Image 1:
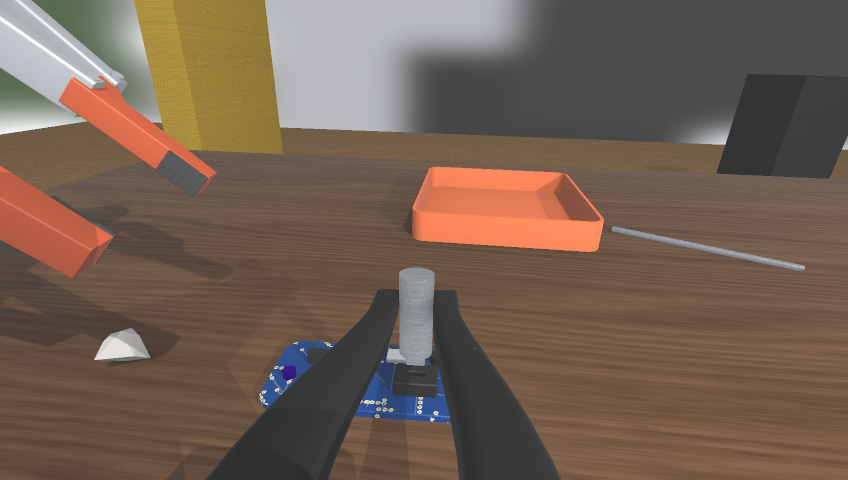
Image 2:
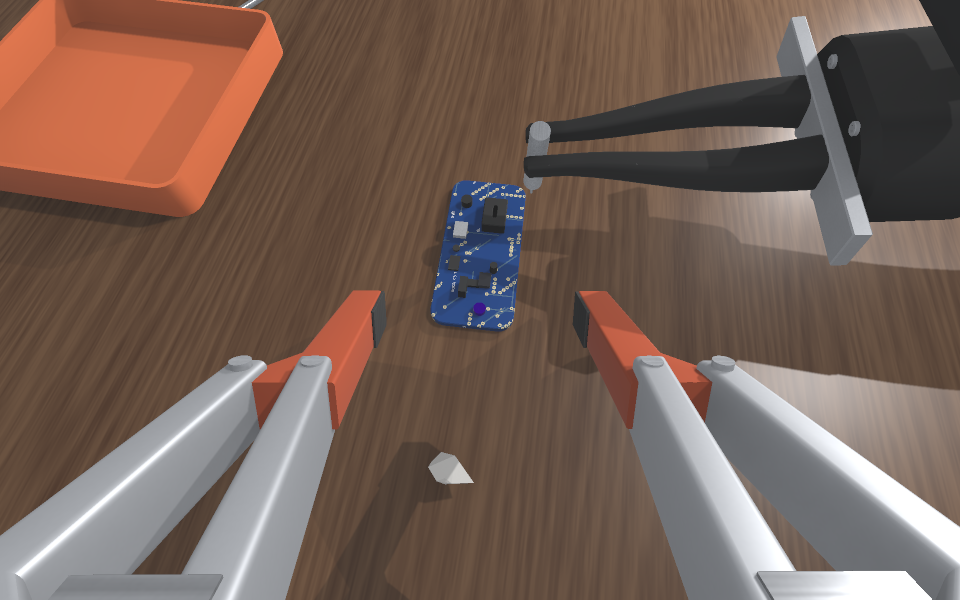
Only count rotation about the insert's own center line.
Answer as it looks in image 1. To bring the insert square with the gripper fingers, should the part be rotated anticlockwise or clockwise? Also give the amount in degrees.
anticlockwise, 2°
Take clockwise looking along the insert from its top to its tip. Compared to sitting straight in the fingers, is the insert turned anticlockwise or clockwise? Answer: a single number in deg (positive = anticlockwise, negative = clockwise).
-2
